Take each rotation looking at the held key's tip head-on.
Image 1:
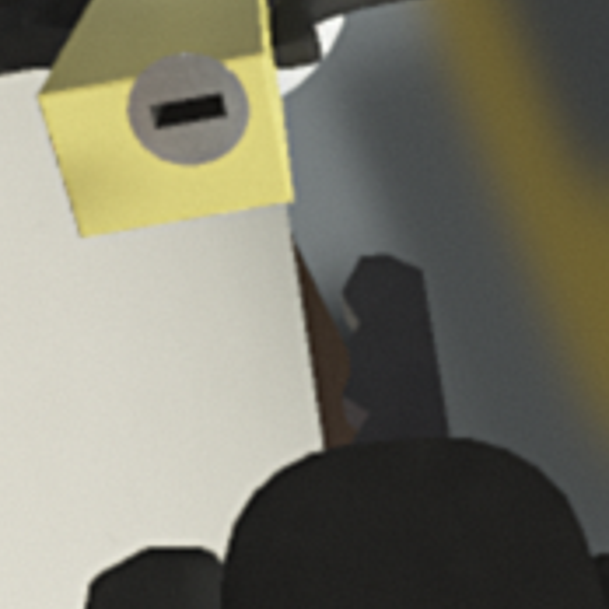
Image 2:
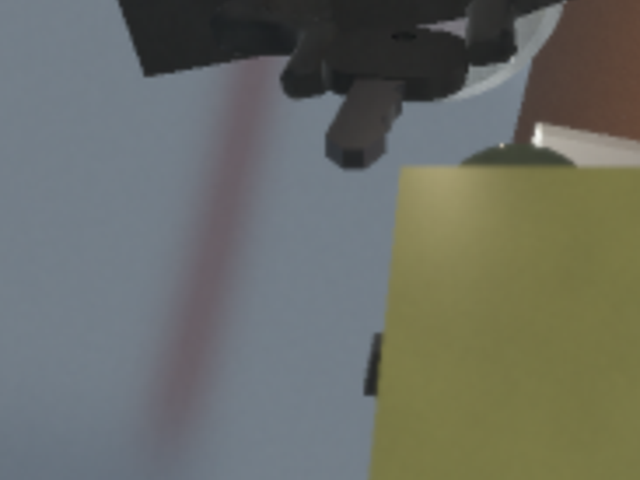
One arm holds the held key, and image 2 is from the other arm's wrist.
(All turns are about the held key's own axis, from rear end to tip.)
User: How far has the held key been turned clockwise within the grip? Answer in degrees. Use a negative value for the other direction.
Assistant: 13

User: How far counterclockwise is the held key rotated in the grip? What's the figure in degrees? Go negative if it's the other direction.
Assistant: -13
